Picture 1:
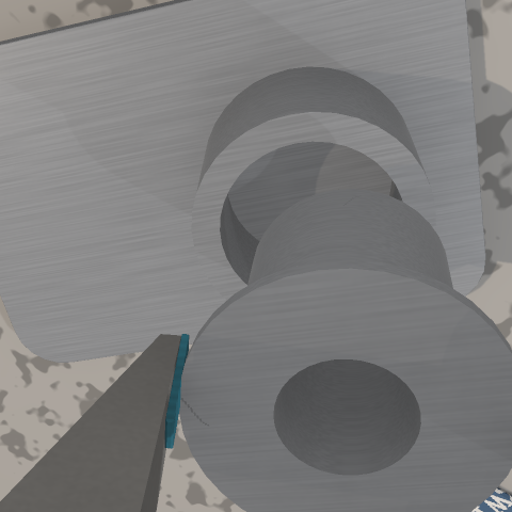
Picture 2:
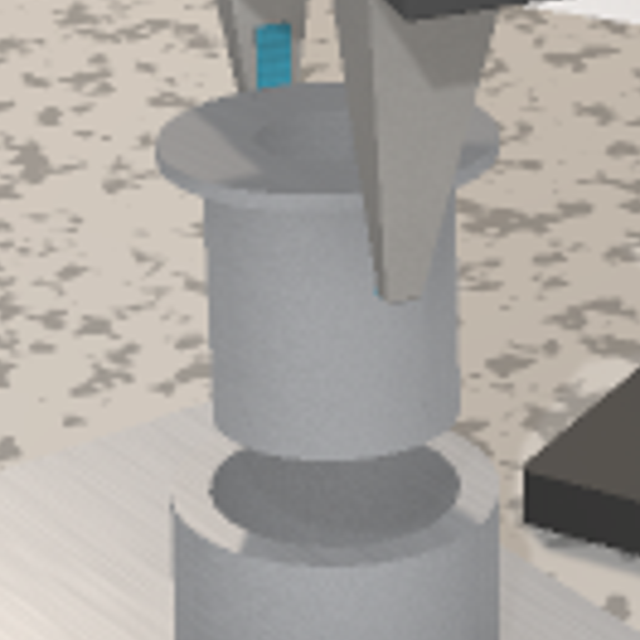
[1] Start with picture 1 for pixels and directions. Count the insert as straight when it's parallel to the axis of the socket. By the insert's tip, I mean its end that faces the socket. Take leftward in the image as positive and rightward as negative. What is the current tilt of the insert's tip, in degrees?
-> -4°

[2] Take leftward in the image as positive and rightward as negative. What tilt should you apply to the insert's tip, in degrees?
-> 4°

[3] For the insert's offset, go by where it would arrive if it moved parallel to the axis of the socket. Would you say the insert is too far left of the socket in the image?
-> No

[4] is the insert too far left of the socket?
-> no

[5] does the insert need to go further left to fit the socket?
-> yes

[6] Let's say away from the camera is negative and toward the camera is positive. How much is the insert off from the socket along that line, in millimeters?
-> -3 mm

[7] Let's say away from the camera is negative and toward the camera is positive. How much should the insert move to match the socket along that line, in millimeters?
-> +3 mm
